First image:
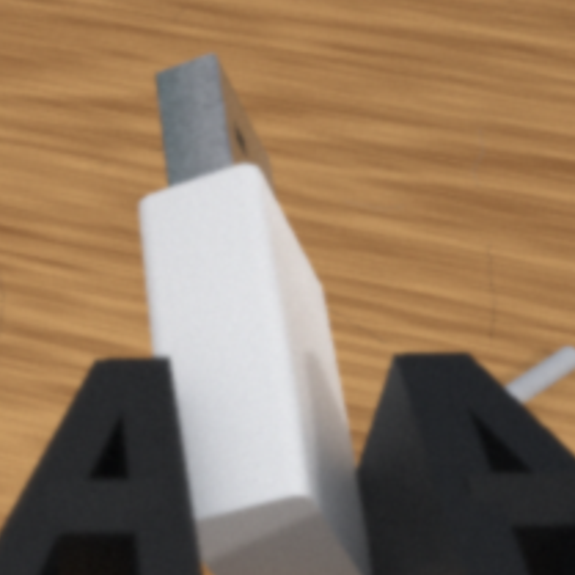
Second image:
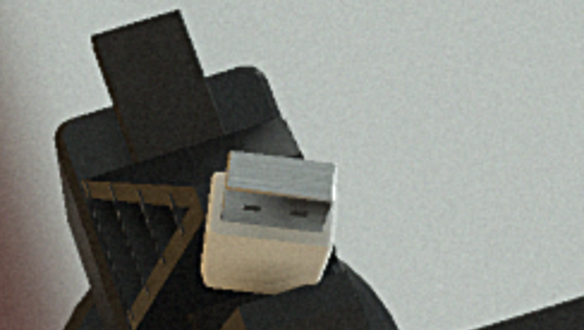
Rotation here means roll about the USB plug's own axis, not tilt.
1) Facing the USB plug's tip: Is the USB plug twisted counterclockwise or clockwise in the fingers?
clockwise
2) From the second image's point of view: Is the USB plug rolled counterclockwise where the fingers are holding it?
no
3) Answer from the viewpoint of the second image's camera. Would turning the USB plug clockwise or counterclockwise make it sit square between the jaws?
counterclockwise
